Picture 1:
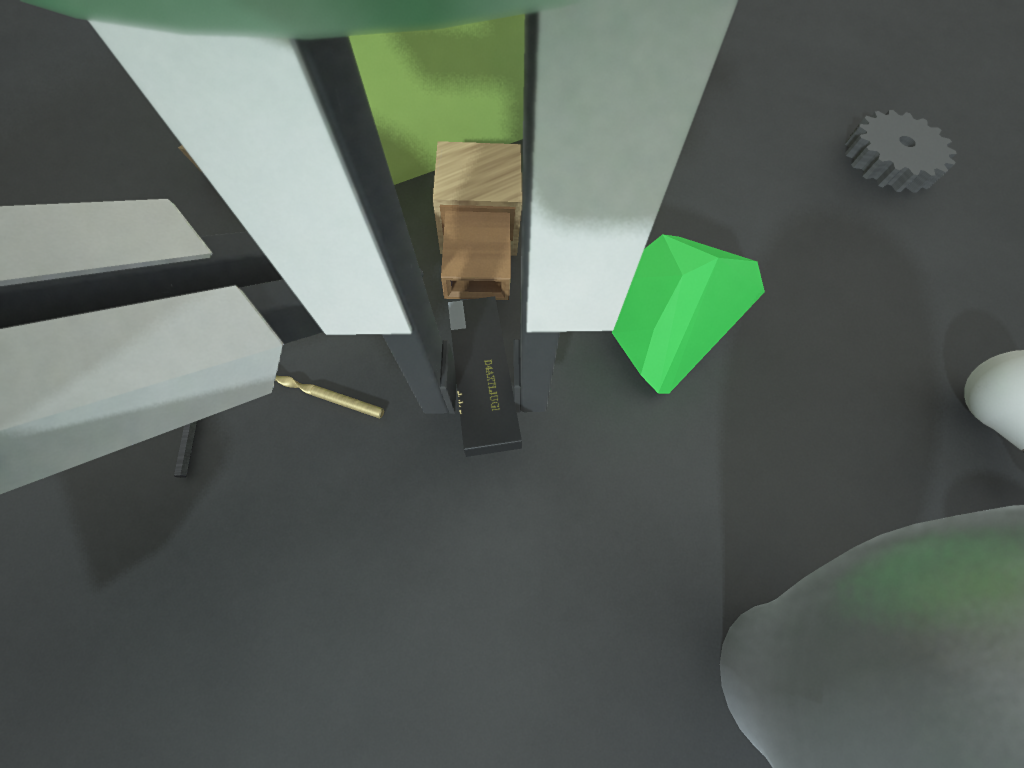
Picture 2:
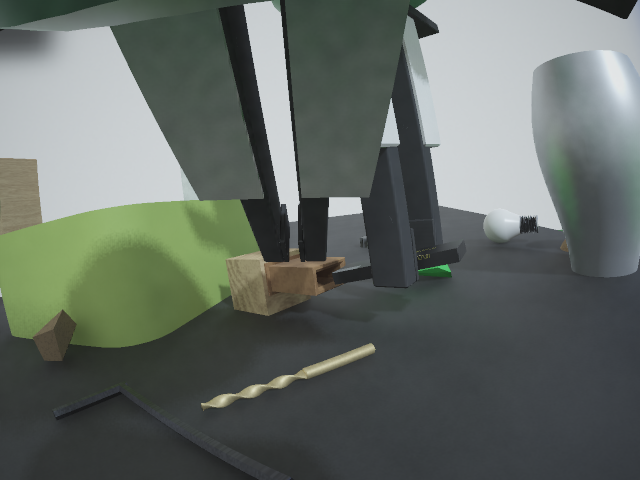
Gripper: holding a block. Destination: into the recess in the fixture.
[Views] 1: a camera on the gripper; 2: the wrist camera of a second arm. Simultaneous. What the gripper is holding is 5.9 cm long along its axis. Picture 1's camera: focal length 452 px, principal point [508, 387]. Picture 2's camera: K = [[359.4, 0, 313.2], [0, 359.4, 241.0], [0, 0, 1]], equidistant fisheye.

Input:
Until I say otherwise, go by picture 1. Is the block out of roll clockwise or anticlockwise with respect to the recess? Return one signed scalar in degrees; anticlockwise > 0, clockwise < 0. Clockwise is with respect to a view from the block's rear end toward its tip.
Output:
+3.5
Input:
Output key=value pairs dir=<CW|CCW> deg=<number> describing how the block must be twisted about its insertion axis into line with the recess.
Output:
dir=CW deg=3.5
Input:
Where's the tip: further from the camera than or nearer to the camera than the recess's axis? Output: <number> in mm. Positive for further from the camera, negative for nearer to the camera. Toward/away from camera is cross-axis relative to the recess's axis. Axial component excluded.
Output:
-1.4
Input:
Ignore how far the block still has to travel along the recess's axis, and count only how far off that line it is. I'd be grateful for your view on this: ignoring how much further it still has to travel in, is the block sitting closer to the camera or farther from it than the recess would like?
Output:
closer
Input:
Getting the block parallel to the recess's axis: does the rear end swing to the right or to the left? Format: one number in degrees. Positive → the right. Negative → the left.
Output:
-7.5
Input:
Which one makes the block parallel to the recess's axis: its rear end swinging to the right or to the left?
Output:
Left
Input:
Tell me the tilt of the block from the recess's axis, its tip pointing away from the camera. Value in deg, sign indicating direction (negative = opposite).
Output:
+9.4
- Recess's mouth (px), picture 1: [476, 289]
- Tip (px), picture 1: [472, 304]
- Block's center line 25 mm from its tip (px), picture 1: [480, 358]
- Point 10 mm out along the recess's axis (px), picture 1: [475, 311]
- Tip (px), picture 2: [341, 273]
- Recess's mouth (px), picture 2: [331, 275]
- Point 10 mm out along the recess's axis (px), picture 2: [347, 276]
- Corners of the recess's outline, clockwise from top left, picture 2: [318, 272], [342, 264], [343, 278], [320, 287]
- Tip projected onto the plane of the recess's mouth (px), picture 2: [329, 273]
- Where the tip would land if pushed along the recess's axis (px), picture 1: [472, 287]
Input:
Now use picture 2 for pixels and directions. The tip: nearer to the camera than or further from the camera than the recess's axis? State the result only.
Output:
Nearer
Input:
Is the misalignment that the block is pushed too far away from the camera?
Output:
No
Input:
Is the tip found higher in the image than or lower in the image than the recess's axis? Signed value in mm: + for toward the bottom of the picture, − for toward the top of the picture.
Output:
-1.0
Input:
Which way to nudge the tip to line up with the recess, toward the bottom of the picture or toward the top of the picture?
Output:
Down
